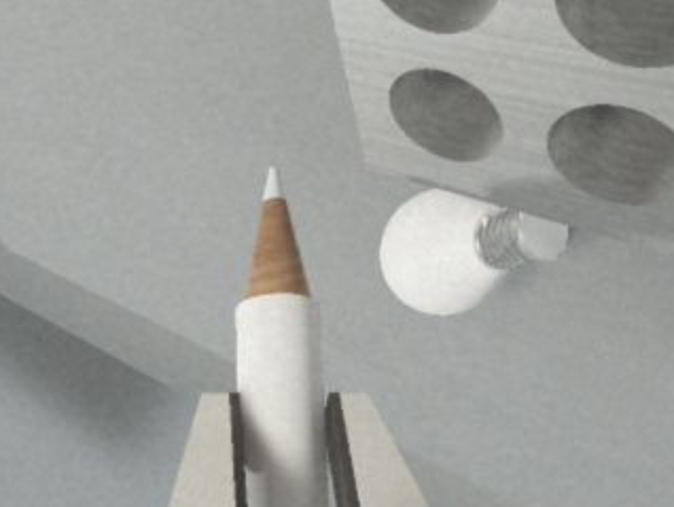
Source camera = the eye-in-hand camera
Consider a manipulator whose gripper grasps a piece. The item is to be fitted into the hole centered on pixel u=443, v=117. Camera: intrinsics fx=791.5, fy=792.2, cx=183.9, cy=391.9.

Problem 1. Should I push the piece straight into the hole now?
No. Tilt the piece's rear end 33 degrees left and 7 degrees away from the camera, pivoting on its leading end. Shift the piece 16.0 mm right and 34.0 mm towards the camera. Then push it straight in.

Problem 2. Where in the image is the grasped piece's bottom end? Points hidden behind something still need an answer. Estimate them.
(273, 169)

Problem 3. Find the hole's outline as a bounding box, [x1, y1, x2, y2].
[388, 68, 502, 162]

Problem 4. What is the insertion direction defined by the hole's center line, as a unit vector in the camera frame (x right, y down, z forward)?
[0.56, -0.81, 0.19]

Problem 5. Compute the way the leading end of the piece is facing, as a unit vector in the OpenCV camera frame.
[0.00, -0.97, 0.25]

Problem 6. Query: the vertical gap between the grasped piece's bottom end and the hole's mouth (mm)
1.6 mm

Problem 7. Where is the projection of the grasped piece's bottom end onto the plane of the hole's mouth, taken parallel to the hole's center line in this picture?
(278, 162)

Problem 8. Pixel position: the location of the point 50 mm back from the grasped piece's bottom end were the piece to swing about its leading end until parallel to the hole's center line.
(102, 408)
